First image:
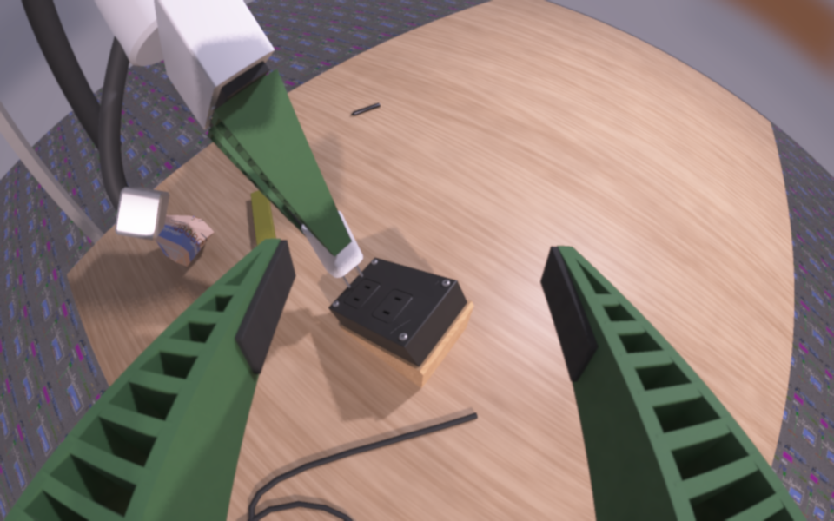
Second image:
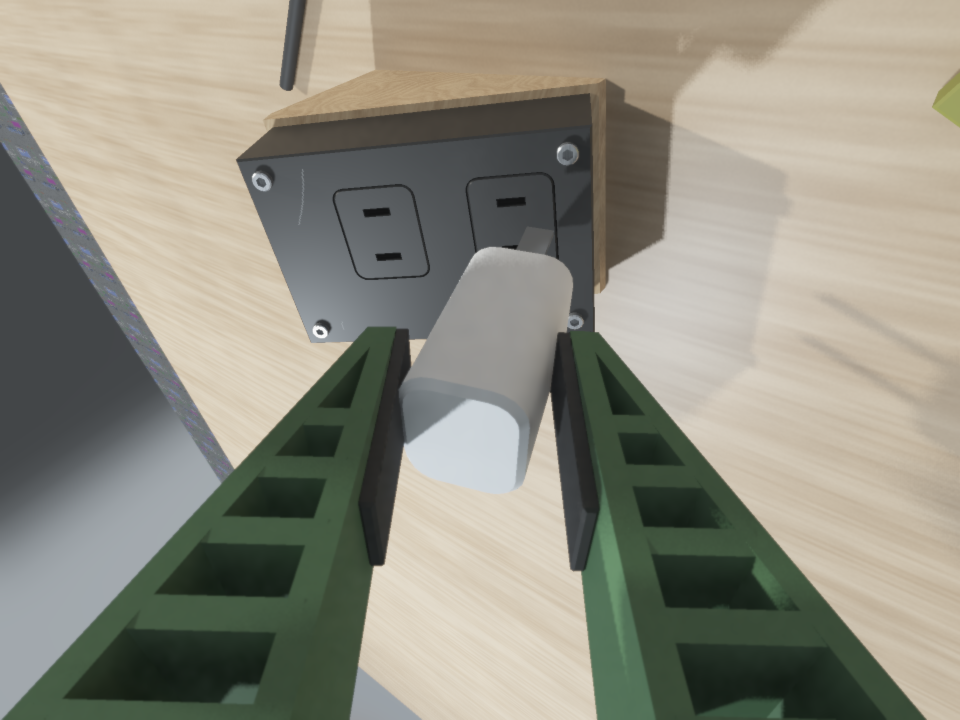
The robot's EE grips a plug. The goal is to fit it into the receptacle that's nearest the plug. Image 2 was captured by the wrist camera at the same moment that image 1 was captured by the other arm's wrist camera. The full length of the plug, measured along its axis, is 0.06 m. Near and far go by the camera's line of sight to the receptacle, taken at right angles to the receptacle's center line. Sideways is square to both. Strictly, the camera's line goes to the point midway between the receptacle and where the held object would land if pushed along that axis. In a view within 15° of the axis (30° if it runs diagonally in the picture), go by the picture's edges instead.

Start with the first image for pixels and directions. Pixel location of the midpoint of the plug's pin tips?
(354, 280)
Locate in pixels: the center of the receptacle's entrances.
(361, 293)
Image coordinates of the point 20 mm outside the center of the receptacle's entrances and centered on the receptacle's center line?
(348, 274)
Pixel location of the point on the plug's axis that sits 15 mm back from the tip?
(346, 266)
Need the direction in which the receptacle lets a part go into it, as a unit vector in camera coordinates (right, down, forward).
[0.38, 0.71, 0.59]
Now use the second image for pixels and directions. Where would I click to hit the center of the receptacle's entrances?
(513, 226)
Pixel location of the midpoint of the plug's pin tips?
(538, 254)
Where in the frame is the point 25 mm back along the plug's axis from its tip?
(512, 317)
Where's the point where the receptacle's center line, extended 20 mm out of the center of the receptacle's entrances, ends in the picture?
(506, 268)
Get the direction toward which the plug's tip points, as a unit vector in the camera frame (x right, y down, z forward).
[0.28, -0.65, 0.70]
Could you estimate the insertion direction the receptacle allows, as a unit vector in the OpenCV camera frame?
[0.12, -0.65, 0.75]
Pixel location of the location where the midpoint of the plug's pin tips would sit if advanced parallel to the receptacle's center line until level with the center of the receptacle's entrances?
(539, 237)
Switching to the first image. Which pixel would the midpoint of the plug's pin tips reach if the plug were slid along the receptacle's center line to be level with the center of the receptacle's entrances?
(359, 287)
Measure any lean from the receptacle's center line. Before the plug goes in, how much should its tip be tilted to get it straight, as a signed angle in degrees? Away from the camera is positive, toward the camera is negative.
-9°
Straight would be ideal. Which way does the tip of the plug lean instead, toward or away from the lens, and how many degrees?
Away from the lens, 9°
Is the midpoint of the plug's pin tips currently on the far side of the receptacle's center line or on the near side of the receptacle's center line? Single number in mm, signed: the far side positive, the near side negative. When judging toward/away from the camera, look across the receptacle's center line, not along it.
7.0
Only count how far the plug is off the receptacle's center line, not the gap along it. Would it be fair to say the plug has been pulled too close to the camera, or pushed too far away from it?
pushed
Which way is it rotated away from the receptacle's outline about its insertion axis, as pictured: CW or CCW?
CW
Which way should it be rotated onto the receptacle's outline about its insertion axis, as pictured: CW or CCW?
CCW
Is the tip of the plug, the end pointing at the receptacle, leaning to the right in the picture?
No
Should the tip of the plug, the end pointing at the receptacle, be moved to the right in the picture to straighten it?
Yes
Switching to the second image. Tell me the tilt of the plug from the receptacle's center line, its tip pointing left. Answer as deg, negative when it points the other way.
-9
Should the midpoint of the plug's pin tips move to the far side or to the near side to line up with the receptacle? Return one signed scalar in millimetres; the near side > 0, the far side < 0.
2.1
